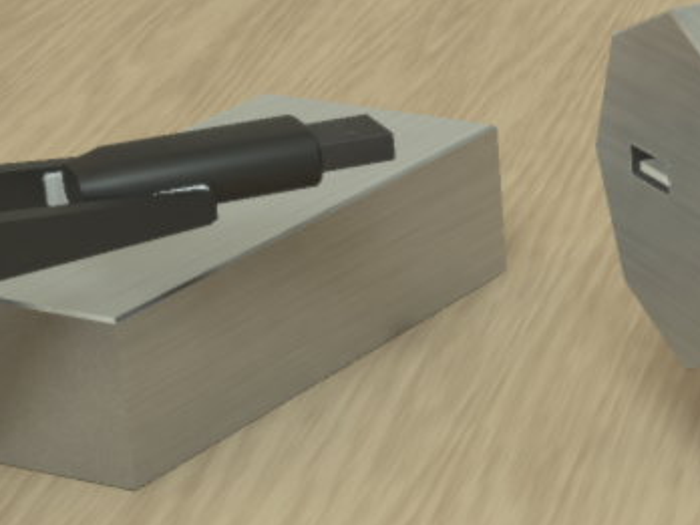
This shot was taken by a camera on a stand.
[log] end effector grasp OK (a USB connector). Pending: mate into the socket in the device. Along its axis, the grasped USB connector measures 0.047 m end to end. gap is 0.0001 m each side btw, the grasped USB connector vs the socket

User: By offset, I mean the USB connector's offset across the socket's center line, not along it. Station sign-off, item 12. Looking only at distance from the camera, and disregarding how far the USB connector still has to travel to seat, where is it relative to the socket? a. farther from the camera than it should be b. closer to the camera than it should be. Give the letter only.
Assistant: a

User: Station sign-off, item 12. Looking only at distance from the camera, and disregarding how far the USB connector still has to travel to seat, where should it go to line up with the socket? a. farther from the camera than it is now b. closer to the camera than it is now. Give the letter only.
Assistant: b

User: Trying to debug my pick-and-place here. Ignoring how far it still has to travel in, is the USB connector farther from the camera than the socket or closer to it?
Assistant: Farther

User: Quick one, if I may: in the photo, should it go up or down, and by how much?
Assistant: Down, 12.1 mm

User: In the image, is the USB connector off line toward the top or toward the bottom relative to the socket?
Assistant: Toward the top

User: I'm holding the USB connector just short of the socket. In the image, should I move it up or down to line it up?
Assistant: down

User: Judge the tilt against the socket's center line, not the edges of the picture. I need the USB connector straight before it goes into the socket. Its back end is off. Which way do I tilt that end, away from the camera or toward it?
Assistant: Toward the camera.
